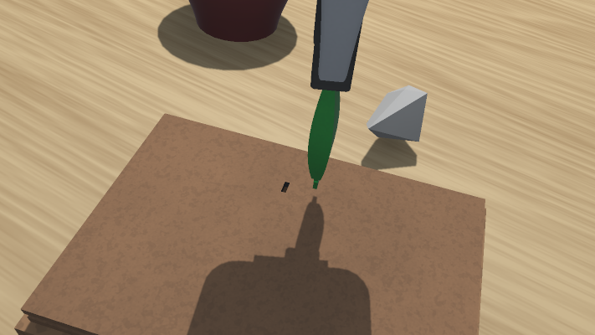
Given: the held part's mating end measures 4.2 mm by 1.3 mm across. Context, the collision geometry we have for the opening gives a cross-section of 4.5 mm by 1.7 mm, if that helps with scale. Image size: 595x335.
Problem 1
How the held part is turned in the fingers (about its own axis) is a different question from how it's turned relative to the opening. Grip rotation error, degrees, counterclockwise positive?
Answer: -11°
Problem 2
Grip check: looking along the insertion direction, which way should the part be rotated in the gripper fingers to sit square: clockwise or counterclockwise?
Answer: Counterclockwise
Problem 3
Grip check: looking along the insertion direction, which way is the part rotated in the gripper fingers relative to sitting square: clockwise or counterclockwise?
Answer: Clockwise
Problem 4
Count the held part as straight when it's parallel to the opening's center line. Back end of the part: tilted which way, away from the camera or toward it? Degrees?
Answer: Away from the camera, 3°
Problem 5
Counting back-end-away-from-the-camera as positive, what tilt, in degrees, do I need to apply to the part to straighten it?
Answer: -3 degrees
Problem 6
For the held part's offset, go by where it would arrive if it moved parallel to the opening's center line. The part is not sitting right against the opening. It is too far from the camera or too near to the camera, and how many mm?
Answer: Too near to the camera, by 1.5 mm.
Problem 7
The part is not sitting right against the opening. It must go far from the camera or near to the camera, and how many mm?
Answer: Far from the camera, by 1.5 mm.
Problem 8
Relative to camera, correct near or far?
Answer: Far
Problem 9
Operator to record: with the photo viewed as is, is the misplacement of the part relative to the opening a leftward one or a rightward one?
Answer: Rightward
